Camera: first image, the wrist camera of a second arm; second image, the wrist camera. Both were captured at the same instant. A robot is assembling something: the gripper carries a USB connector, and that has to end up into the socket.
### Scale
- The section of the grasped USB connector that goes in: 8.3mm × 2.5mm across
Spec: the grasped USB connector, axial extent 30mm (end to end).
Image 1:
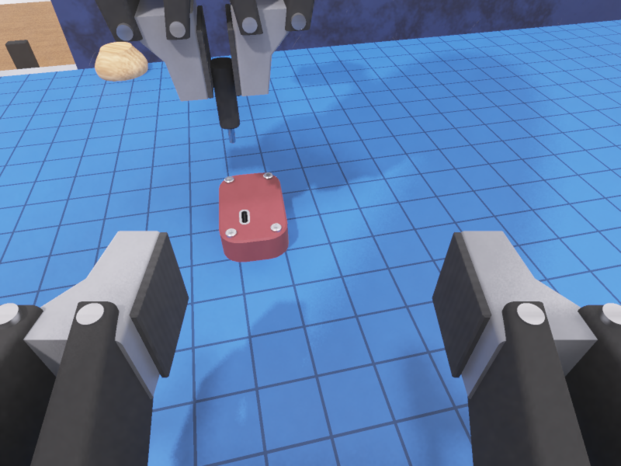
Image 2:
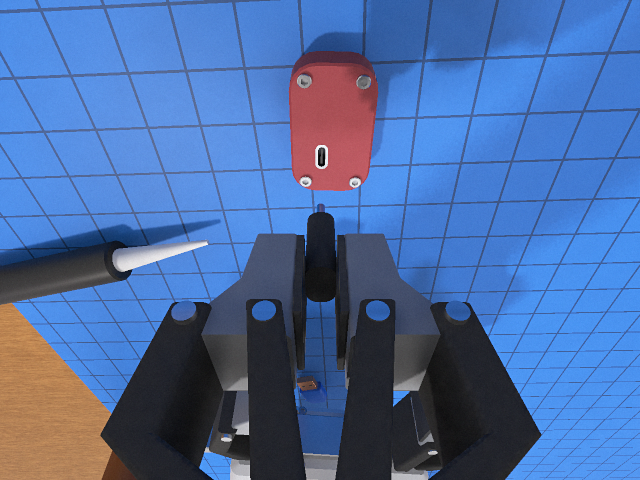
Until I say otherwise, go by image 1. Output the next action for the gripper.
Swing the USB connector's tail end 3 deg to the near side, pivoting on its tip. Shift the USB connector 3.0 mm to the near side. Then push it straight in.
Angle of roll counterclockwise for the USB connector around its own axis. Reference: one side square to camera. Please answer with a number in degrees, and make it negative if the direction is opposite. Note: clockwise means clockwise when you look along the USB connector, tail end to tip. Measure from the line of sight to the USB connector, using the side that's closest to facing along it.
-2
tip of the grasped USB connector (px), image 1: (232, 138)
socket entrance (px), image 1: (244, 216)
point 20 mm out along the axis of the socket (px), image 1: (239, 181)
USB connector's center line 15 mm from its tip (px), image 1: (227, 102)
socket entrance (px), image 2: (321, 157)
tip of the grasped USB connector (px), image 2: (320, 214)
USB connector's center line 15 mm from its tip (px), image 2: (320, 246)
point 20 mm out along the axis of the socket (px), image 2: (321, 186)
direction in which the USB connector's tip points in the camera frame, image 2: [0.00, -0.63, 0.78]
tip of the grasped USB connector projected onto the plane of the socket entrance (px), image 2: (321, 150)
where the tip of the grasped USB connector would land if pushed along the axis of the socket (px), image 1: (243, 212)
